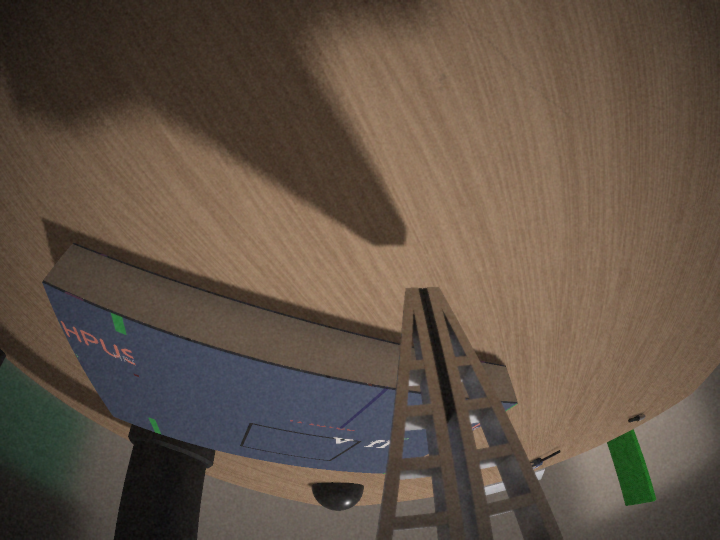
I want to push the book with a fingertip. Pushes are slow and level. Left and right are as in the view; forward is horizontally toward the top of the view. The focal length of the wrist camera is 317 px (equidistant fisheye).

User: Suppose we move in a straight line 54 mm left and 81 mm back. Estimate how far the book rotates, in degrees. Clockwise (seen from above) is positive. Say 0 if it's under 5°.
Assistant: 0

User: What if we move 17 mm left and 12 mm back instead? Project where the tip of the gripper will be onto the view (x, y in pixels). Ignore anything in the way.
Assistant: [361, 323]
